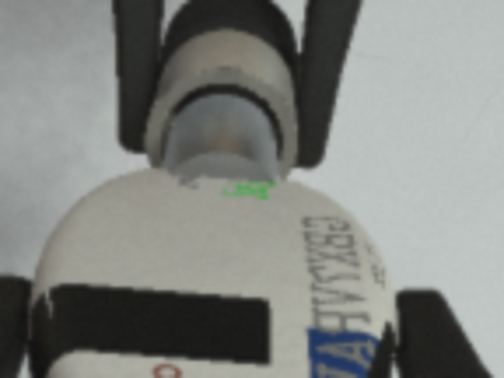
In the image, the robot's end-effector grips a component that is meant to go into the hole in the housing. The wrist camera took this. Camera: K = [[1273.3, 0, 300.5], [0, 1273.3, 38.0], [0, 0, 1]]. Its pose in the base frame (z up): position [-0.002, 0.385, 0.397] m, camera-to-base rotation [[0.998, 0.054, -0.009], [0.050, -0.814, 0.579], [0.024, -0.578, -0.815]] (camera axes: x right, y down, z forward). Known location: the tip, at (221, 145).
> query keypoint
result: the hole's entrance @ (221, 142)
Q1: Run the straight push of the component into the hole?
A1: Yes. It's lined up and straight, so push it straight in.
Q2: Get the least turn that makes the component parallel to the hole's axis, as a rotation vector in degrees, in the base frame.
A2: [0, -1, -1]
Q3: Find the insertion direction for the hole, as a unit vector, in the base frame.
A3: [-0.05, 0.75, -0.66]
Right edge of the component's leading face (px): (273, 149)
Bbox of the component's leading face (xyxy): [170, 95, 273, 194]
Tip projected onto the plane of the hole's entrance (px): (222, 142)
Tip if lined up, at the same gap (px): (221, 145)
